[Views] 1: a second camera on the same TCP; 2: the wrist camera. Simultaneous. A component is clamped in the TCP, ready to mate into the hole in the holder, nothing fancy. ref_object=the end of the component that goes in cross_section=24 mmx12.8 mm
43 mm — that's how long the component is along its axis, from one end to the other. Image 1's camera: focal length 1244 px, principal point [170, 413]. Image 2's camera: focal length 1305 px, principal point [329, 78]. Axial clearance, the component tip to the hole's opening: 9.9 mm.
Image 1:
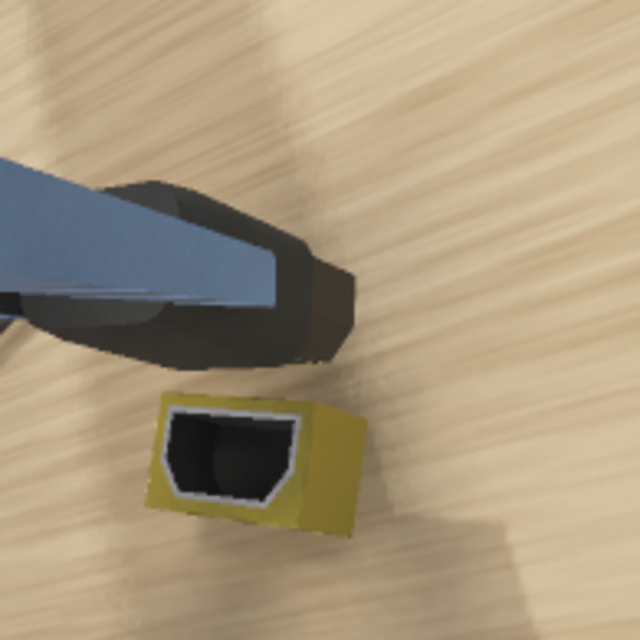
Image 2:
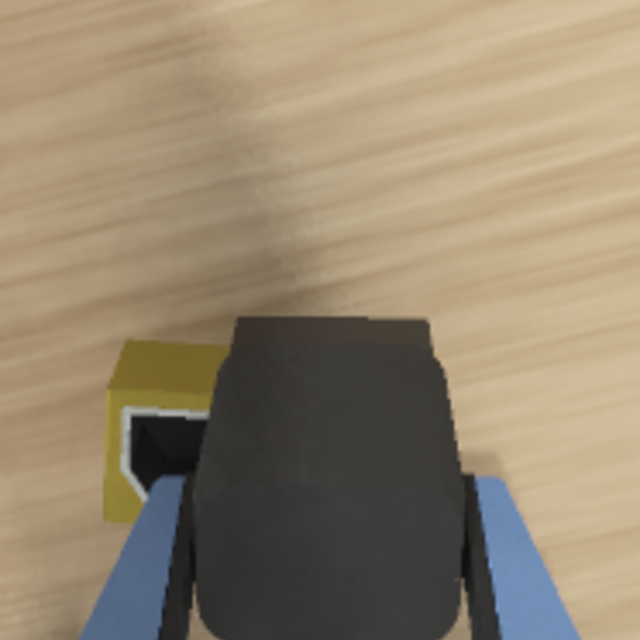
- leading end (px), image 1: [285, 323]
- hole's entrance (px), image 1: [225, 456]
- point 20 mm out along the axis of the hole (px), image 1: [150, 437]
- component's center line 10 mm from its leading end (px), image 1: [247, 310]
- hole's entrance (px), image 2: [218, 463]
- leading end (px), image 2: [332, 363]
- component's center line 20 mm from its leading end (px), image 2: [330, 443]
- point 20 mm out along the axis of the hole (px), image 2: [204, 544]
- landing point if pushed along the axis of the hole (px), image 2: [332, 332]
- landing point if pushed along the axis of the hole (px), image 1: [318, 337]
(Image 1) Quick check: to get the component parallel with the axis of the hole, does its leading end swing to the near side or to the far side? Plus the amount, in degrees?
0.1 degrees to the far side
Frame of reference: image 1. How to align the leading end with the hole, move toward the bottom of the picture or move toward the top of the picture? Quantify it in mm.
23 mm down
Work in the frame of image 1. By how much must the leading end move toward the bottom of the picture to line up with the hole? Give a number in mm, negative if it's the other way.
23
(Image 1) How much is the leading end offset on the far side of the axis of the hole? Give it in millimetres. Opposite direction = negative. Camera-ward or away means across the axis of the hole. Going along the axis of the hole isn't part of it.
-10
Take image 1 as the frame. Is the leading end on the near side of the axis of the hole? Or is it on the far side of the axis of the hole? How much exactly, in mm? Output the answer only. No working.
10 mm to the near side
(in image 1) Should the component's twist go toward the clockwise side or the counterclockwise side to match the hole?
clockwise
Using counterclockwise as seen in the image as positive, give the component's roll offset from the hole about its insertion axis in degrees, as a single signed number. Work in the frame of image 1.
3.8
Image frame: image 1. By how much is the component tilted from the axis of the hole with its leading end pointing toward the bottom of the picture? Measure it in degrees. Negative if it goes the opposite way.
-2.0
